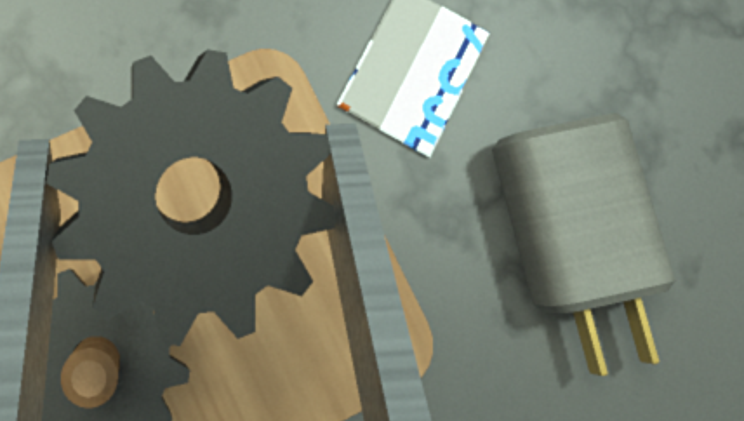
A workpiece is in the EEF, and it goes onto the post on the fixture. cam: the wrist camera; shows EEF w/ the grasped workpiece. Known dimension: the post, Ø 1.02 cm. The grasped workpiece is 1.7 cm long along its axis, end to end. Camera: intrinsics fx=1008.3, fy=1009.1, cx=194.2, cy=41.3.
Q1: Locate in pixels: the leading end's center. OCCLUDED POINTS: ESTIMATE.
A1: [185, 187]
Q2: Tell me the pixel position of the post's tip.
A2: [88, 378]
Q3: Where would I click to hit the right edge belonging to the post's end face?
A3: [106, 378]
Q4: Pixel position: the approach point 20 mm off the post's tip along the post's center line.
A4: [84, 390]
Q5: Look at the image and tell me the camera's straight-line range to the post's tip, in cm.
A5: 19.0 cm
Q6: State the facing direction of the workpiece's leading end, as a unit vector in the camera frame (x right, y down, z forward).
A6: [-0.08, 0.07, 0.99]
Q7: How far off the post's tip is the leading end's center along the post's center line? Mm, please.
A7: Hard to tell from nearly end-on: roughly 27 to 47 mm. A side view would settle it.
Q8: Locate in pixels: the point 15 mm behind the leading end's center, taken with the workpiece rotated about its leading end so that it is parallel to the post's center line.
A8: [191, 177]
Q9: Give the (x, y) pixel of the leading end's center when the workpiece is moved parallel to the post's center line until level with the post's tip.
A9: [176, 202]
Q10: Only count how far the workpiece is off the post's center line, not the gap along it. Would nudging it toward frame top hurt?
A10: Yes
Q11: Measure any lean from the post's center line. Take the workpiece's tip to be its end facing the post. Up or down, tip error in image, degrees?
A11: Up 9°
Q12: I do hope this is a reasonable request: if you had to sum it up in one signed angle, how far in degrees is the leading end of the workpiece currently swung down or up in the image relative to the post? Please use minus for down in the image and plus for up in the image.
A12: +9°
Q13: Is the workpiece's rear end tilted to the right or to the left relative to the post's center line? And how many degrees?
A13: Right, 1°
